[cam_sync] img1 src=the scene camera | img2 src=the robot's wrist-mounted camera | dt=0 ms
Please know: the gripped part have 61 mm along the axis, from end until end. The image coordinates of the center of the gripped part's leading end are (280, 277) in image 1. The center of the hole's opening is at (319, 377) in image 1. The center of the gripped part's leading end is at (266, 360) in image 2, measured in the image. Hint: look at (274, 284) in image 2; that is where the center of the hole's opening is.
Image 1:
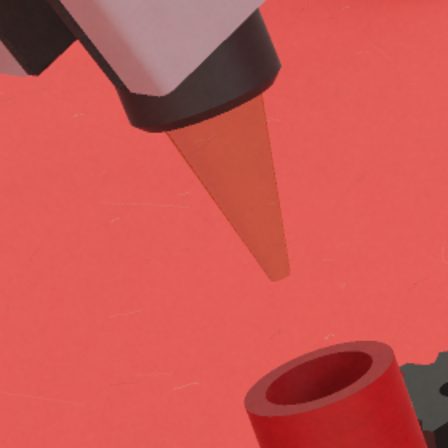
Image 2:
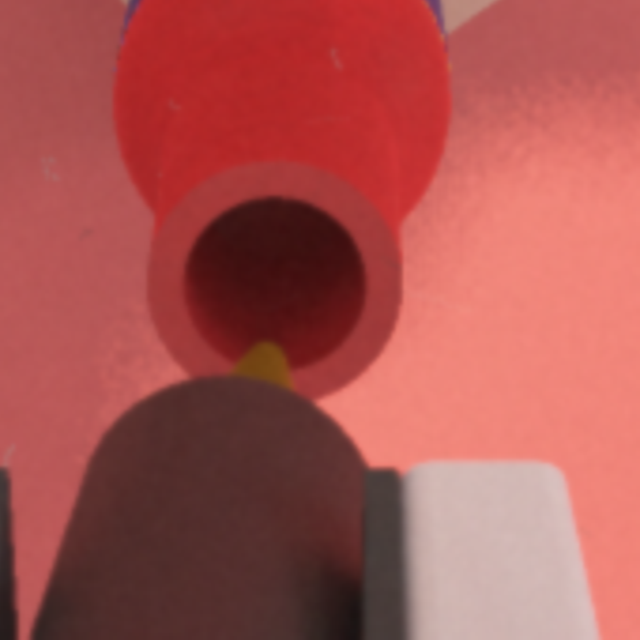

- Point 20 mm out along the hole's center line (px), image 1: (248, 182)
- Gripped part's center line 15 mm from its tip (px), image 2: (236, 488)
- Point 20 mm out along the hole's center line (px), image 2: (268, 438)
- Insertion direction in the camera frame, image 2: [0.00, -0.13, 0.99]
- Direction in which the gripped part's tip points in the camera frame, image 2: [0.08, -0.14, 0.99]
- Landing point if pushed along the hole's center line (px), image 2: (269, 285)
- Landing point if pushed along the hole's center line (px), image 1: (317, 377)
